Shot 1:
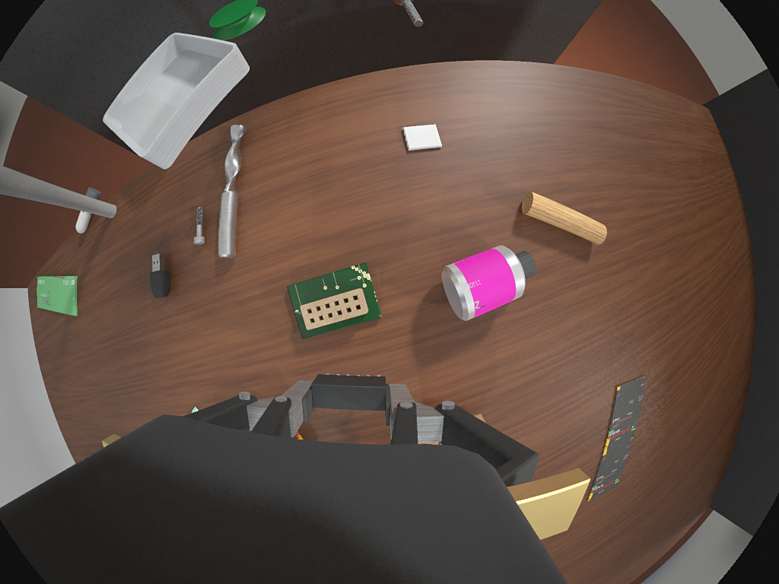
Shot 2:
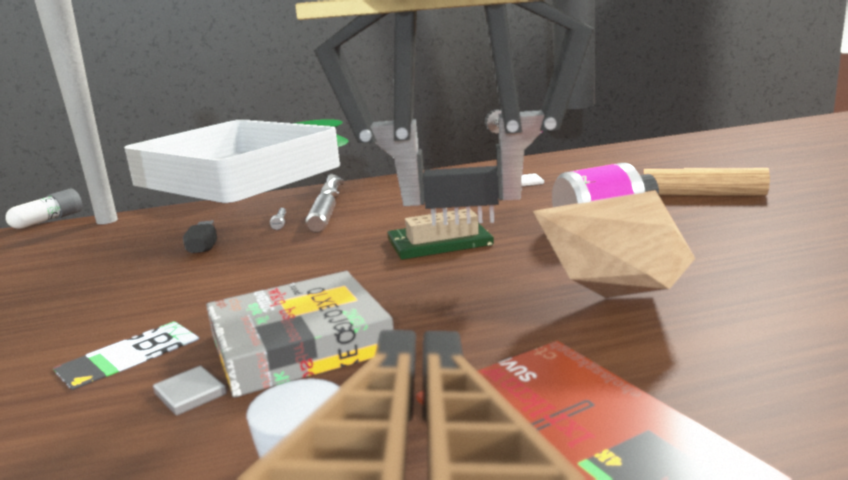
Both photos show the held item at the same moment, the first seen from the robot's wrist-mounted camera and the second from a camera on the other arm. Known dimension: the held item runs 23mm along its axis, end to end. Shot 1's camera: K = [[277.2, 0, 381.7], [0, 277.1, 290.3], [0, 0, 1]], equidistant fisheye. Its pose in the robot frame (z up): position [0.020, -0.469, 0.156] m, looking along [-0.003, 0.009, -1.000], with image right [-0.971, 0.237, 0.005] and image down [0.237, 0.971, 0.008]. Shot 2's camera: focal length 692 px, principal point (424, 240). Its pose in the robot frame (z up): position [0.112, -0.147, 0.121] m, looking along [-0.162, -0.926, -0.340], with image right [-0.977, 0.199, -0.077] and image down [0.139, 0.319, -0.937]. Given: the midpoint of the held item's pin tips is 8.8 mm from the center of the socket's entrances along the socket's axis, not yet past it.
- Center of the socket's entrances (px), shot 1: (333, 309)
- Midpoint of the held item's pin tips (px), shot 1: (353, 380)
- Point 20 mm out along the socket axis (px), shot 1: (325, 312)
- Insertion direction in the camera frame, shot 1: [0.00, -0.01, 1.00]
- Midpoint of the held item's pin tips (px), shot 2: (463, 221)
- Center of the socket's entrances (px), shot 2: (441, 217)
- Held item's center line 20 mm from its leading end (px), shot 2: (460, 177)
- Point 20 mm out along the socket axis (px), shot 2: (438, 177)
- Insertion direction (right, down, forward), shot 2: [0.08, 0.94, 0.34]
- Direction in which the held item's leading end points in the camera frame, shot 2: [0.07, 0.94, 0.34]
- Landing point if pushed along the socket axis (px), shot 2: (464, 240)
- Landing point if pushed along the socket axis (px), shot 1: (354, 375)
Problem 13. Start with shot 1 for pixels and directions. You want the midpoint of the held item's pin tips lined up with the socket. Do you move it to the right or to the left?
Left
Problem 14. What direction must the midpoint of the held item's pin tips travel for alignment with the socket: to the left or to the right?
Left
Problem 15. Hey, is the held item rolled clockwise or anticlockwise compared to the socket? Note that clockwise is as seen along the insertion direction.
Clockwise
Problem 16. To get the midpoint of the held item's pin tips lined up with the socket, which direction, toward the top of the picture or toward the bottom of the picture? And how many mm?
Up, 35 mm
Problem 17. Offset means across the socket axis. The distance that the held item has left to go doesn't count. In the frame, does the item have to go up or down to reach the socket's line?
It has to go up in the frame.
